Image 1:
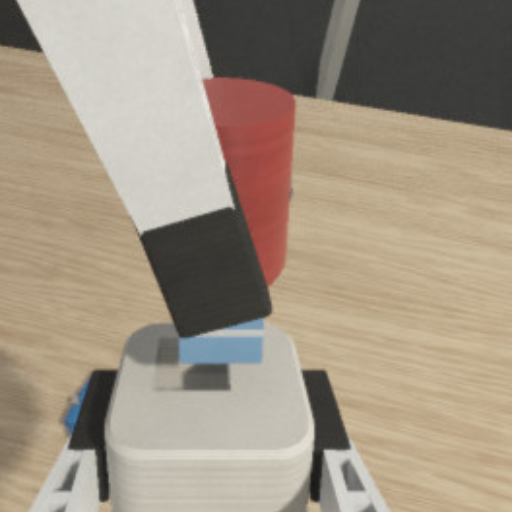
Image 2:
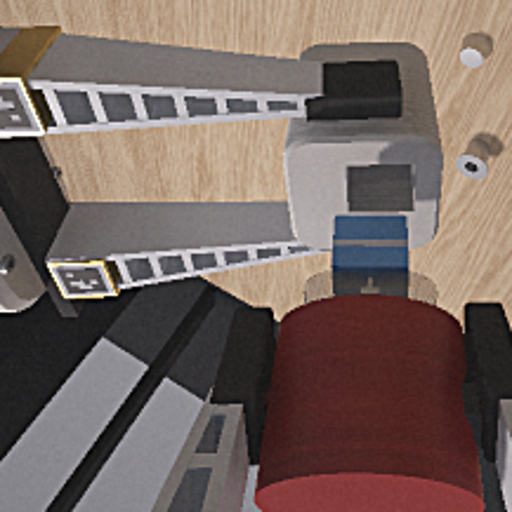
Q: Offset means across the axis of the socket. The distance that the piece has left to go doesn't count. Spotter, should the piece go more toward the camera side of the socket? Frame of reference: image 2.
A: Yes
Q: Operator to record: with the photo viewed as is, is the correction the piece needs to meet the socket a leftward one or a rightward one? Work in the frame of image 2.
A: Rightward
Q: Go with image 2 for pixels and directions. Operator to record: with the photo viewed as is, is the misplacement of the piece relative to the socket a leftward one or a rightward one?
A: Leftward
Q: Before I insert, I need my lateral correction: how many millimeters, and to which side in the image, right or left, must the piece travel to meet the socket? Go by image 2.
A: 3 mm, right
